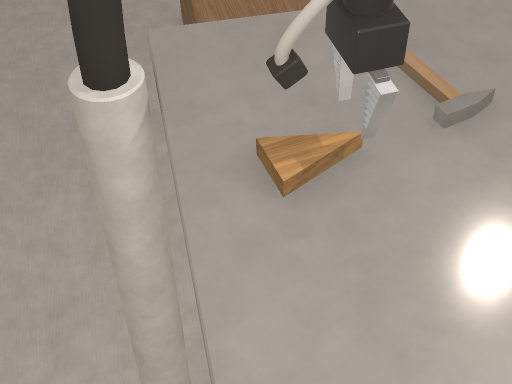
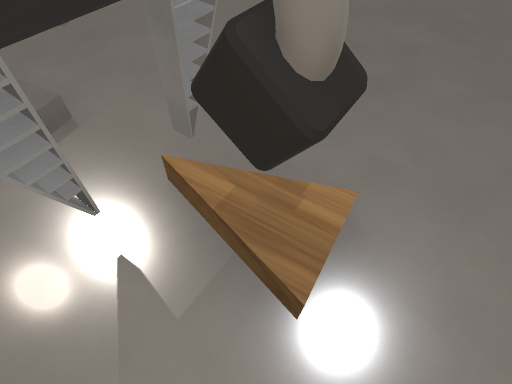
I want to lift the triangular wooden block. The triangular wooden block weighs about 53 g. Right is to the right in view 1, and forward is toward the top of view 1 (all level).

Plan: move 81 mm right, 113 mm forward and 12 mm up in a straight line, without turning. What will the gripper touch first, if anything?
Nothing
